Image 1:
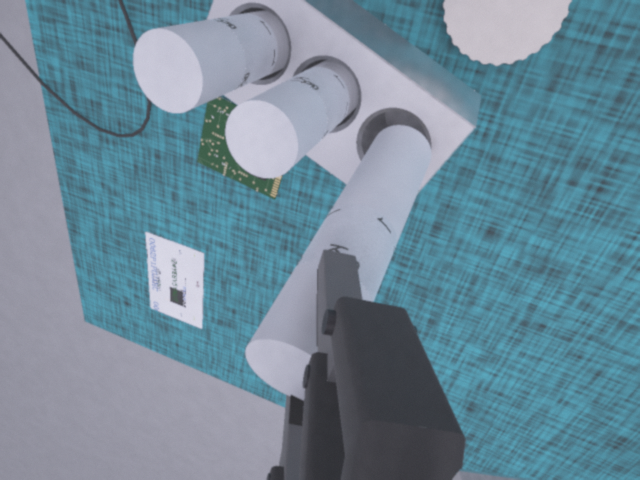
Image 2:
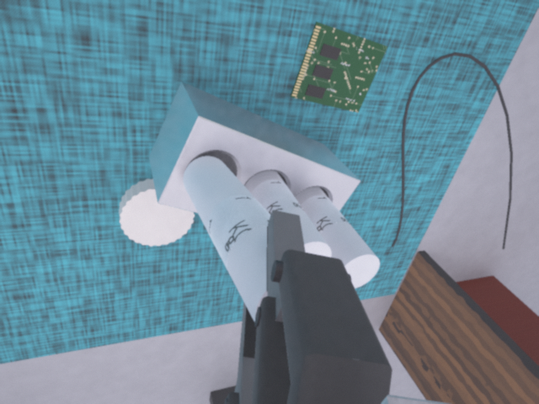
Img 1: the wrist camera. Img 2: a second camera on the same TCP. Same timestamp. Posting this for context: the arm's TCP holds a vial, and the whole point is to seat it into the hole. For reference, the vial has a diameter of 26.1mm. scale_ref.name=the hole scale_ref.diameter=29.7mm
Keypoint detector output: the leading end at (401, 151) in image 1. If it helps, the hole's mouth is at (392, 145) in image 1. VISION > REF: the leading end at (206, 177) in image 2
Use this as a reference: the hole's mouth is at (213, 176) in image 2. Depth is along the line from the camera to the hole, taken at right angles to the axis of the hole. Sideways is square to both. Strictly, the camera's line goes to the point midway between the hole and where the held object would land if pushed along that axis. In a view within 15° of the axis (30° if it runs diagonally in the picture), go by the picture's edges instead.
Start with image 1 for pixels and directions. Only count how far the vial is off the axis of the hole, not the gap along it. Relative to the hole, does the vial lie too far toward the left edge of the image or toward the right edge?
It lies too far toward the right edge.
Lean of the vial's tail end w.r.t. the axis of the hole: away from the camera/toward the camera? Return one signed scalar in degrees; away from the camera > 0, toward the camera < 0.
11
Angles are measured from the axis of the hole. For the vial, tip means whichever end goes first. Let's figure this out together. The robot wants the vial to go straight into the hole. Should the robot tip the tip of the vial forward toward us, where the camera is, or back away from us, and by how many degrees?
Back away from us, 11 degrees.
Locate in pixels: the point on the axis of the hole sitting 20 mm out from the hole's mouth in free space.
(382, 161)
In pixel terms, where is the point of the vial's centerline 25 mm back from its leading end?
(386, 182)
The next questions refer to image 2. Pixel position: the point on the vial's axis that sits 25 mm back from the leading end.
(217, 194)
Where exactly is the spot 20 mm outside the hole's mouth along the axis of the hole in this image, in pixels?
(221, 195)
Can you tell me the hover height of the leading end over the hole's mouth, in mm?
2.4 mm
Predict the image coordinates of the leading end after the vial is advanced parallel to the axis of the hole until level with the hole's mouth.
(205, 175)
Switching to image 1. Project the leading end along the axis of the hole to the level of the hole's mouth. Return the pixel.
(402, 149)
